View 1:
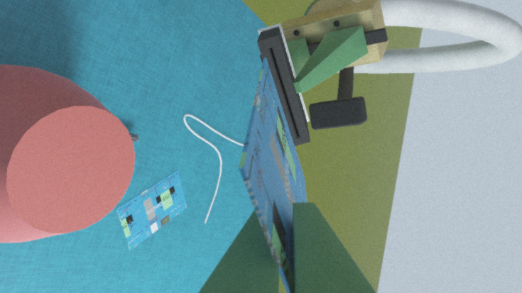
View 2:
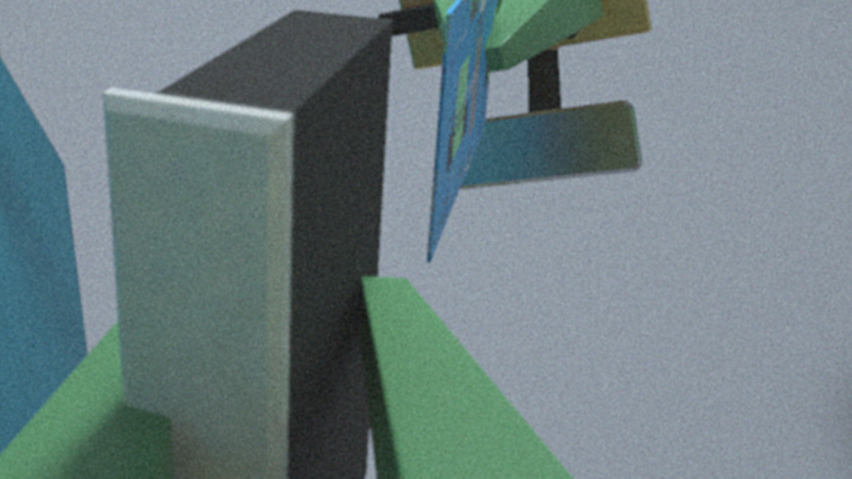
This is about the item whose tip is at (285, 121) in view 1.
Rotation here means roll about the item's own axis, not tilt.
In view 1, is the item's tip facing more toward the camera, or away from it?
away

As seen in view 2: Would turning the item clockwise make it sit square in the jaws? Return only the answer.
no

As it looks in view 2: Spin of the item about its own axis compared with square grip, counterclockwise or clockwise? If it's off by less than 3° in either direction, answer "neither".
clockwise

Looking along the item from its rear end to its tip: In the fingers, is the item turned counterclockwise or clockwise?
counterclockwise

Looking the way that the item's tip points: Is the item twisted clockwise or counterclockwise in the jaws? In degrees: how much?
counterclockwise, 16°
